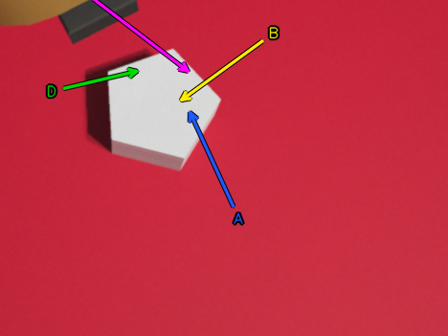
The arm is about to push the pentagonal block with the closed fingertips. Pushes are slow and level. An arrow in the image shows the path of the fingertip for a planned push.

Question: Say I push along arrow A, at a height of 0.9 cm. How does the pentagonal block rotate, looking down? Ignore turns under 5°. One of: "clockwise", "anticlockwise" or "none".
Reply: anticlockwise
